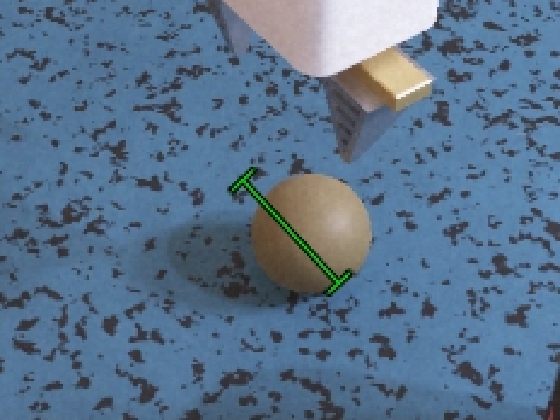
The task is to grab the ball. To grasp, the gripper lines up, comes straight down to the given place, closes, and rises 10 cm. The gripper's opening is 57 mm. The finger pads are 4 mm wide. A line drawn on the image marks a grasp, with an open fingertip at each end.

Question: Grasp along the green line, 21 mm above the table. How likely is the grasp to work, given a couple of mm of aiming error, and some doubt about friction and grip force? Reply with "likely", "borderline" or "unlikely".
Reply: likely
